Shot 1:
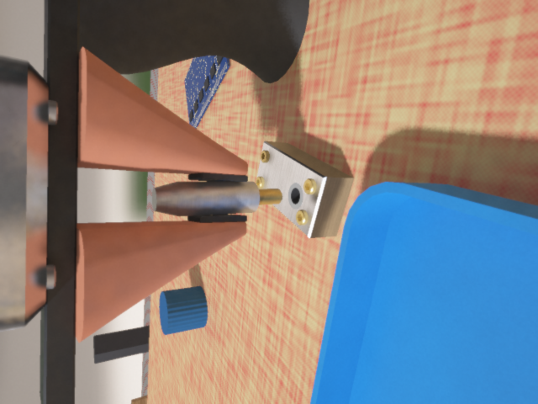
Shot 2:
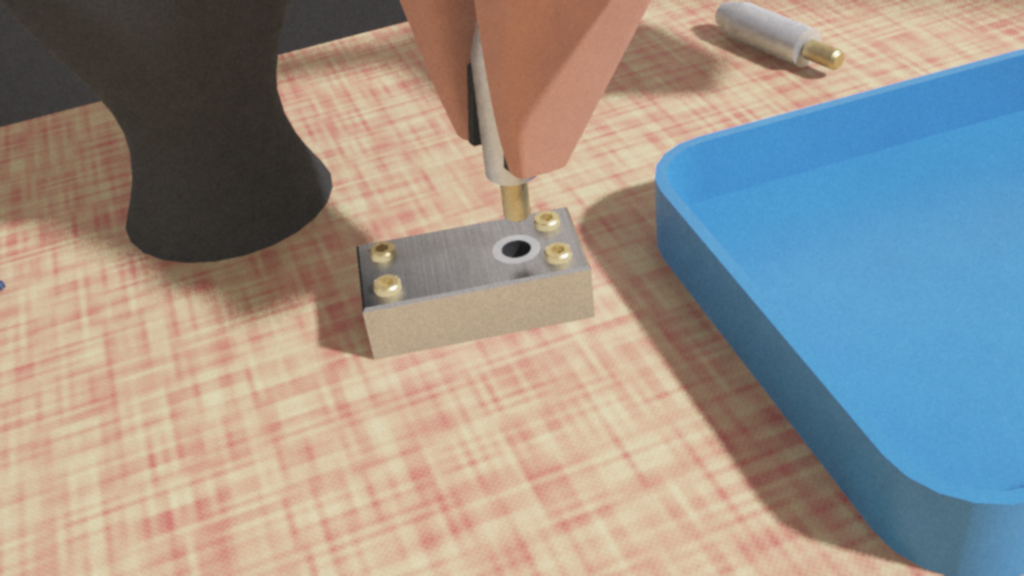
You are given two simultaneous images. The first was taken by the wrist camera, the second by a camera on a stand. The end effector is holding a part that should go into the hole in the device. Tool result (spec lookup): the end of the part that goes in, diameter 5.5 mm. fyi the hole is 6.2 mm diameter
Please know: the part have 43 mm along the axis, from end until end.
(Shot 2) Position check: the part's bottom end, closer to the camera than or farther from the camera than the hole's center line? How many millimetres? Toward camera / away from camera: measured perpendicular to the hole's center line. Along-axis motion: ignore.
0 mm
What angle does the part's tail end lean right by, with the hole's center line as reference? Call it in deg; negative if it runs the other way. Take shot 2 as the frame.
1
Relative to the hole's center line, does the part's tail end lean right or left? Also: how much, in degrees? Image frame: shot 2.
right, 1°
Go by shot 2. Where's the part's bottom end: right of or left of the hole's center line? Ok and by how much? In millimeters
right, 1 mm
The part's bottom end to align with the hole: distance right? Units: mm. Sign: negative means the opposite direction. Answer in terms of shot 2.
-1
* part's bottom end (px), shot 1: (279, 196)
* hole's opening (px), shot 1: (295, 196)
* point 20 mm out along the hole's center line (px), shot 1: (246, 196)
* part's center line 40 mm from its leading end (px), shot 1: (164, 199)
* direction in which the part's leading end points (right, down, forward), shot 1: [0.87, -0.03, 0.50]
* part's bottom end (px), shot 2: (517, 216)
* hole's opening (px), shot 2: (516, 249)
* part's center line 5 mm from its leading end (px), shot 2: (515, 196)
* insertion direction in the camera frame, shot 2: [0.11, 0.78, 0.61]
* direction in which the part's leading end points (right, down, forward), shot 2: [0.09, 0.77, 0.63]
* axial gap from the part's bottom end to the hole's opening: 8 mm
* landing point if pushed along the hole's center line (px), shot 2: (521, 247)
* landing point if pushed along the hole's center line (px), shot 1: (297, 196)
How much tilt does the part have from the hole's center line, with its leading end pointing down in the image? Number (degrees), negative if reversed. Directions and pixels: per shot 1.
-1
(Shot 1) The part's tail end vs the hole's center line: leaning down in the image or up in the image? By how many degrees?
down, 1°
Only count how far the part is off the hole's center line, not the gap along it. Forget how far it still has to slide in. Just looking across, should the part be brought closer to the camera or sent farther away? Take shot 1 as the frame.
farther away
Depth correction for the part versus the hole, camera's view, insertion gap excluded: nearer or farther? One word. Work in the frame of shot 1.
farther
